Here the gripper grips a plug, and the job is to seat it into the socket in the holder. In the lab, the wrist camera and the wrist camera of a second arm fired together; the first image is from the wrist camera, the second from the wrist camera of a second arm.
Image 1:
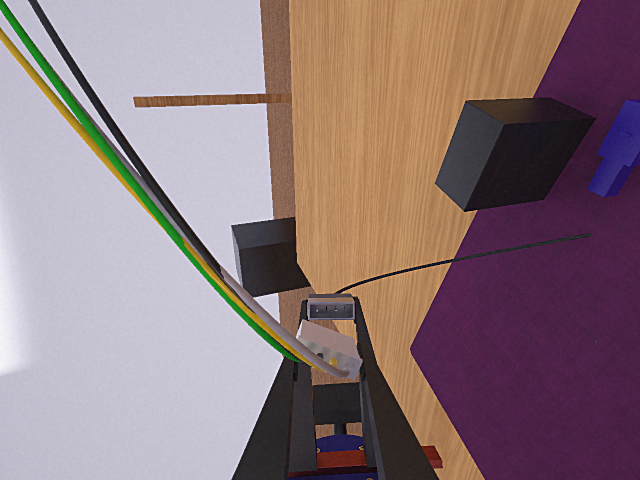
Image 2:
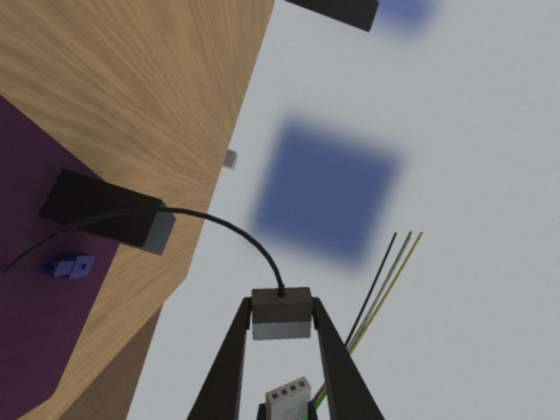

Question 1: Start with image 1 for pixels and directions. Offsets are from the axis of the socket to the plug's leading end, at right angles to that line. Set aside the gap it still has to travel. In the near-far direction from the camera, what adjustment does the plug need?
Move it farther from the camera.
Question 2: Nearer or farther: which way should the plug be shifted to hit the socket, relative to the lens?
Farther
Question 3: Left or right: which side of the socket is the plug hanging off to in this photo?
left
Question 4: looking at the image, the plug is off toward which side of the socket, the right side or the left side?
the left side
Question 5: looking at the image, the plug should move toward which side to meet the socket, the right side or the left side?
the right side
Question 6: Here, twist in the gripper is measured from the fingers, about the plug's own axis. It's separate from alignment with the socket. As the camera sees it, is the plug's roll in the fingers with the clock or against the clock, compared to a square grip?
with the clock
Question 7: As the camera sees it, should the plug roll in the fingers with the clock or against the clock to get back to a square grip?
against the clock
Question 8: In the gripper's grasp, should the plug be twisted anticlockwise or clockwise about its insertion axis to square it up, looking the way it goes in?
Anticlockwise
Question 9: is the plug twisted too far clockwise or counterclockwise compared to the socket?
clockwise
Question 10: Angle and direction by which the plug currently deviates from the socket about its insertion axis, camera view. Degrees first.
22° clockwise
